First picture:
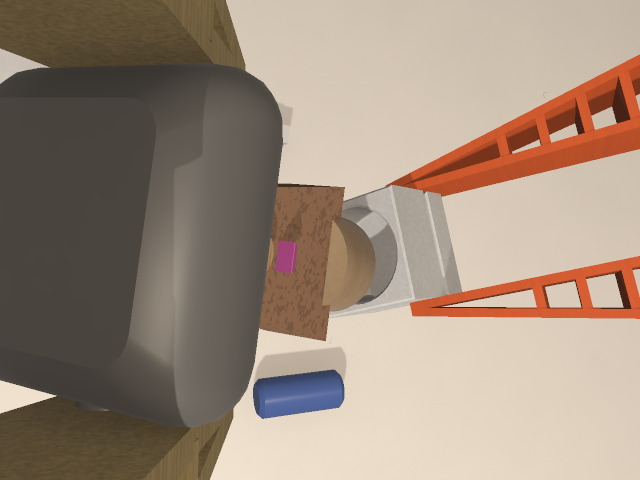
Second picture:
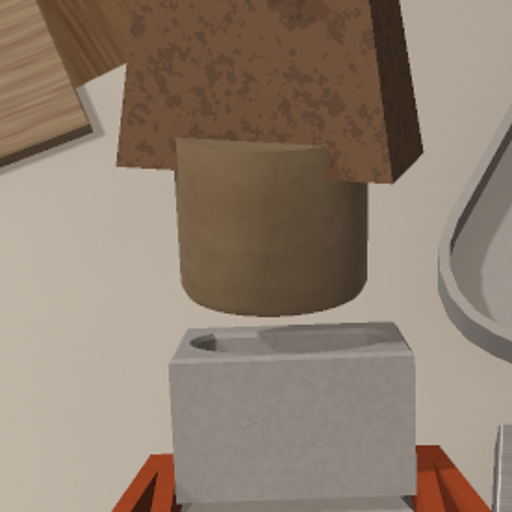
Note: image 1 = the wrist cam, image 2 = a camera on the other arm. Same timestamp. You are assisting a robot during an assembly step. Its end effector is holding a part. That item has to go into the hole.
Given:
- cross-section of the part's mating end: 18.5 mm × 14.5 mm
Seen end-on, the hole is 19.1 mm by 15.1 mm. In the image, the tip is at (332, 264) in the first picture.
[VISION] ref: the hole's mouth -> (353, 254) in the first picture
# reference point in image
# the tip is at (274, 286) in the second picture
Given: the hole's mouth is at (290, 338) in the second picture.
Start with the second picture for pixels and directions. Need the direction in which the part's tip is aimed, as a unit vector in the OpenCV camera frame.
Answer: [0.02, 0.88, 0.48]
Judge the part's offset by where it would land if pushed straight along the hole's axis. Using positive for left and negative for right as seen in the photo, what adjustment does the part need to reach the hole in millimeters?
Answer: -1.4 mm
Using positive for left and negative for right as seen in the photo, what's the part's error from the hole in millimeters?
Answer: +1.4 mm
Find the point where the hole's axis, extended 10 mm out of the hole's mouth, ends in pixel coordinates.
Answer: (287, 235)
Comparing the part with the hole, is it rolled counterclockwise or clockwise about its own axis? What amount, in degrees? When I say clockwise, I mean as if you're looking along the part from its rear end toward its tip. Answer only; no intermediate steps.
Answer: Clockwise, 19°
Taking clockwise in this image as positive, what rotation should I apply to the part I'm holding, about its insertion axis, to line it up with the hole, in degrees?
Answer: -19°
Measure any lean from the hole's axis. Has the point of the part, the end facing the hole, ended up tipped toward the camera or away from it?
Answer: Away from it
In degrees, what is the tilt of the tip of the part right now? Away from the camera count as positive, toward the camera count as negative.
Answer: +13°
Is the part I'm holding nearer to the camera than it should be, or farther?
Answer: It's farther than it should be.
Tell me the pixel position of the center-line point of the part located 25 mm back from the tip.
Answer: (267, 22)
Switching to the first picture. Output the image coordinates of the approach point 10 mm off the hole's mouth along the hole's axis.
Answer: (324, 254)
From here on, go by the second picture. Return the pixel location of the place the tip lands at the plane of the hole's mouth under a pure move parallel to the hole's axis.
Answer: (276, 336)
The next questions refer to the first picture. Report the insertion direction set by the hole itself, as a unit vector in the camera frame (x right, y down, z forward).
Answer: [0.60, 0.02, 0.80]
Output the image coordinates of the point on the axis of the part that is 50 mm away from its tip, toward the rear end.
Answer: (174, 241)
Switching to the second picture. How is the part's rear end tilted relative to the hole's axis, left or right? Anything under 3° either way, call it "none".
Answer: none
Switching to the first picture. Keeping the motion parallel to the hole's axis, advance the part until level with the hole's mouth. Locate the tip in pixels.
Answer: (346, 263)
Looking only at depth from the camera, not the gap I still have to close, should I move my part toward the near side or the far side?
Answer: Toward the near side.
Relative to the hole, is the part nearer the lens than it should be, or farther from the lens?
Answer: Farther
